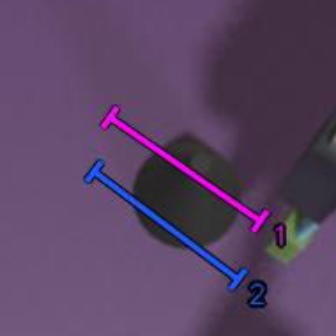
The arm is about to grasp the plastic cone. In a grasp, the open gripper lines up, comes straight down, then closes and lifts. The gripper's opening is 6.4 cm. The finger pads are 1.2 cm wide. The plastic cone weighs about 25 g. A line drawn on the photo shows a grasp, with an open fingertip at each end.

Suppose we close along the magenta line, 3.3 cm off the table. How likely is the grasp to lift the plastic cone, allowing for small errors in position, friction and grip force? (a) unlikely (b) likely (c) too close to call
b
